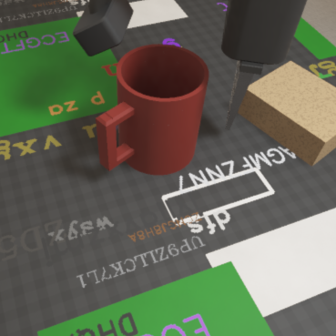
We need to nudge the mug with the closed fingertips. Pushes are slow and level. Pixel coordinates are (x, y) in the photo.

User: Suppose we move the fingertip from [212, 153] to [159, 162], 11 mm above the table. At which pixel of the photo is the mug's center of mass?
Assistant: [154, 120]

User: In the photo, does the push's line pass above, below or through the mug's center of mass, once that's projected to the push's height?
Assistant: Below it

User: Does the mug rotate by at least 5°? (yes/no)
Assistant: yes
